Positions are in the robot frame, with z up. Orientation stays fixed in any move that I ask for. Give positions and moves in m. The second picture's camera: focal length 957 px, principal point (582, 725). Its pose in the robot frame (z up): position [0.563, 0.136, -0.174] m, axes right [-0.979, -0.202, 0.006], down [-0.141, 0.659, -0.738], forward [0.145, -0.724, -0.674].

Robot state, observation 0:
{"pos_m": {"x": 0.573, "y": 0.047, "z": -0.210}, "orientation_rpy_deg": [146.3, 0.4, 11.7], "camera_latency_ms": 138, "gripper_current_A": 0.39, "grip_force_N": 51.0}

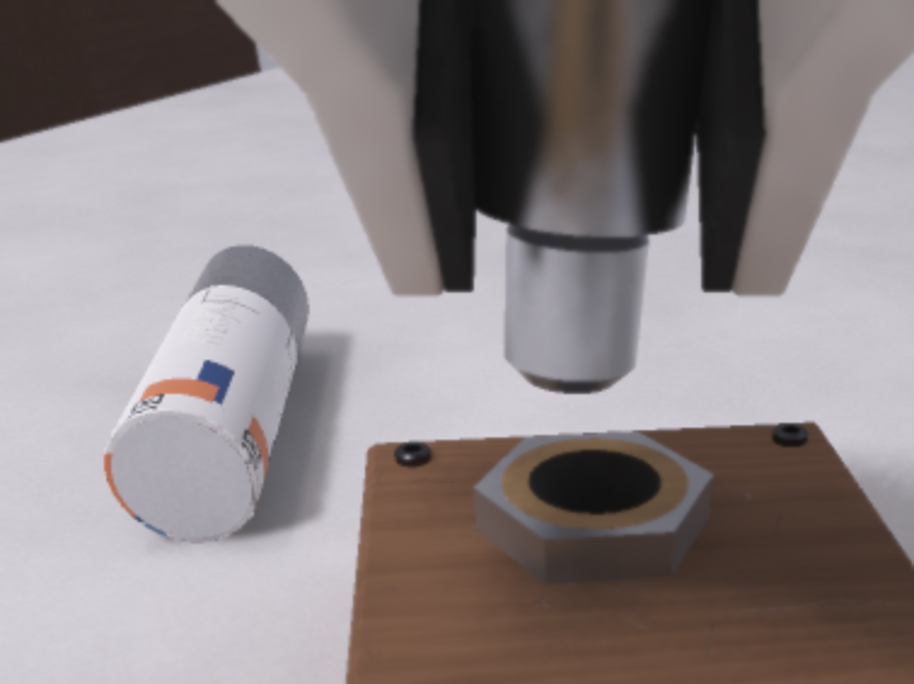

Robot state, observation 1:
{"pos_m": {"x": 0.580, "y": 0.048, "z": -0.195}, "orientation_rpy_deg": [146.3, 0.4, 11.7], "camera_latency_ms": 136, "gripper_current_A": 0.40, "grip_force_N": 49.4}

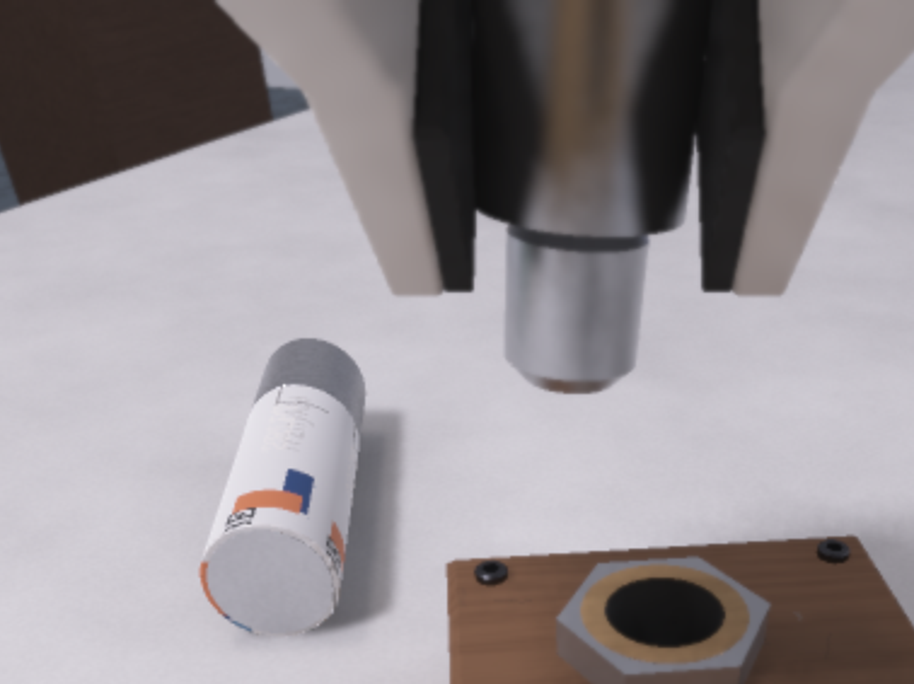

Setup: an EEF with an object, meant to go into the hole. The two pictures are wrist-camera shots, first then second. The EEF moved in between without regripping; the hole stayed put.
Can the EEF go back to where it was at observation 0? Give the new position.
{"x": 0.573, "y": 0.047, "z": -0.210}
